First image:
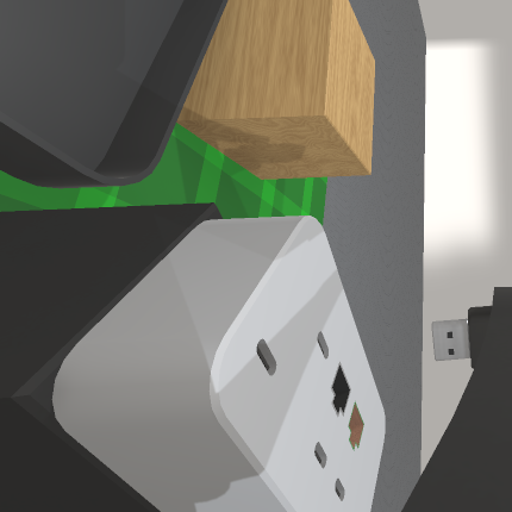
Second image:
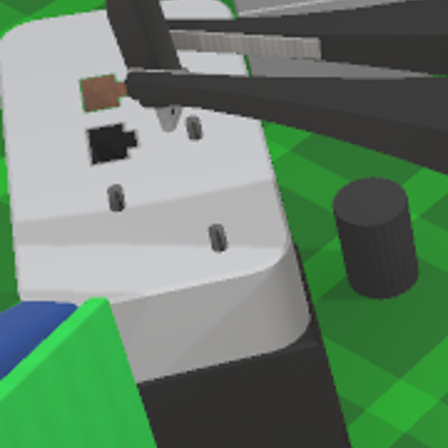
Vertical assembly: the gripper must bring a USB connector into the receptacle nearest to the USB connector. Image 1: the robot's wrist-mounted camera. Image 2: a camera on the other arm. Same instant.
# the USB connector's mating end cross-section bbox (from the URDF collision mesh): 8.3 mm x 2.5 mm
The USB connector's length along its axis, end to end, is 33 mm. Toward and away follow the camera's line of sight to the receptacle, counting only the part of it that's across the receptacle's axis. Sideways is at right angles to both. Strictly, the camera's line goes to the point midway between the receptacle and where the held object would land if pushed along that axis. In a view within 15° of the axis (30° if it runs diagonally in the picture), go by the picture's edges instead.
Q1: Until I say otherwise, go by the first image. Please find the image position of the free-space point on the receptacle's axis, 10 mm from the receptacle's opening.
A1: (320, 354)
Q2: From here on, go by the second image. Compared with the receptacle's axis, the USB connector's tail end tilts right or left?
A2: Left
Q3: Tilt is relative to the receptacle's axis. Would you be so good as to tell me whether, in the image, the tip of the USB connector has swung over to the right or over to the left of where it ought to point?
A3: It has swung 2° over to the right.
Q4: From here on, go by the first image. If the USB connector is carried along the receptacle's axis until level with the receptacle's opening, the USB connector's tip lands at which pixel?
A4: (271, 350)
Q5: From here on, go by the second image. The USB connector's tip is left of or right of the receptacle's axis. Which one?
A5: Left
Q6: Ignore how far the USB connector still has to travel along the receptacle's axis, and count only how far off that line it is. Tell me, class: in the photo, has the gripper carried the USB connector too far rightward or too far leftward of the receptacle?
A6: It has carried it too far leftward.
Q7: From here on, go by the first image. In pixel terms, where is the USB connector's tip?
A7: (433, 341)
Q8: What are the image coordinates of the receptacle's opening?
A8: (266, 357)
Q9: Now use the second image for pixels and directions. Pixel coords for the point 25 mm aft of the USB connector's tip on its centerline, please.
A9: (133, 7)
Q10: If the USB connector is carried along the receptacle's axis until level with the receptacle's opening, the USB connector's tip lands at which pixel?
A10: (209, 239)
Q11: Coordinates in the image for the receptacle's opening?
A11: (217, 237)
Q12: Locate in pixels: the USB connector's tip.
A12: (173, 119)
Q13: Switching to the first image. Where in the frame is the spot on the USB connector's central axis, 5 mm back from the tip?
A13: (459, 339)
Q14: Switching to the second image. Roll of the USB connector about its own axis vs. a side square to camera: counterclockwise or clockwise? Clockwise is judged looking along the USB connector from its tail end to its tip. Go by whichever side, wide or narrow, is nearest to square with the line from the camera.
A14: Clockwise
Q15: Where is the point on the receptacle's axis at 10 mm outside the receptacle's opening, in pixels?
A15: (207, 201)
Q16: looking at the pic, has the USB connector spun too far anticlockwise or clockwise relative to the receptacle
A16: clockwise
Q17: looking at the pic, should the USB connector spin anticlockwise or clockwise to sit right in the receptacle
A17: anticlockwise
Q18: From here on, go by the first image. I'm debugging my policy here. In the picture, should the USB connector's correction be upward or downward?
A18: Downward
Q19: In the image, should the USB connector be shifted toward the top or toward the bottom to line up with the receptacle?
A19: Toward the bottom
